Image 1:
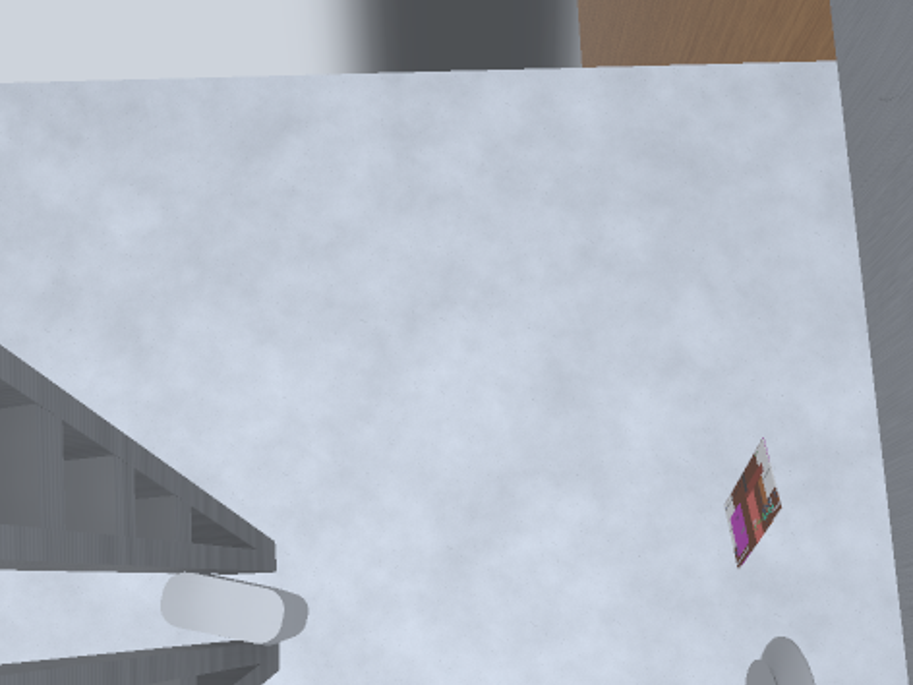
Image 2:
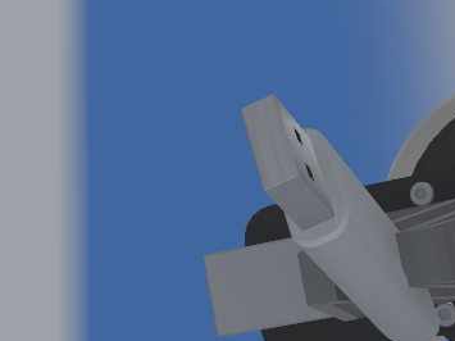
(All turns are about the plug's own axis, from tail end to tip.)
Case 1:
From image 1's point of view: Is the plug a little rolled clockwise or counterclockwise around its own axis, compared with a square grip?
clockwise

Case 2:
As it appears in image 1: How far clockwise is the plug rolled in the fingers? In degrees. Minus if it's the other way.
14

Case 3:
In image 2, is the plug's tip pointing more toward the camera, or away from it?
toward
